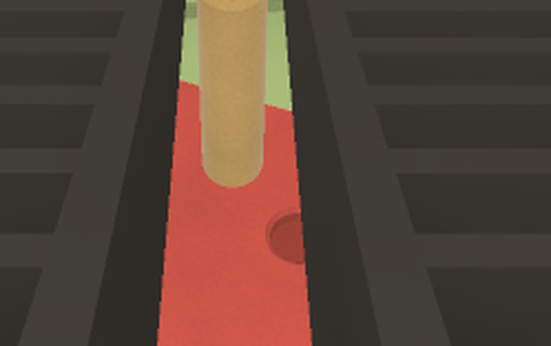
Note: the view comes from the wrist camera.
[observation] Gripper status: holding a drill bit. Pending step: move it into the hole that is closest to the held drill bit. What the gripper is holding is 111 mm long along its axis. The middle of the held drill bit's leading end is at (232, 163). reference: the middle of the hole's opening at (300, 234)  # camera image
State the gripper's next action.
Tilt the drill bit's top 8.8° away from the camera, pivoting on its leading end. Shift the drill bit 13 mm right and 4 mm away from the camera. Then guide it straight in.
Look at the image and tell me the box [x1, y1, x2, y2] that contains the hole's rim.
[270, 210, 330, 260]
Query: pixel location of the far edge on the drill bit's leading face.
(234, 142)
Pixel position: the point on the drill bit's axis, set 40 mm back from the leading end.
(232, 20)
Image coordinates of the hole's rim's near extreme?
(299, 260)
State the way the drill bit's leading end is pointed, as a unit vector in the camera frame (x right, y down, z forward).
[0.00, 0.70, 0.71]
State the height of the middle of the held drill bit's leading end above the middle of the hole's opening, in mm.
24 mm
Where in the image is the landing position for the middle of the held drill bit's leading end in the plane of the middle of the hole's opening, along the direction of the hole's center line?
(229, 248)
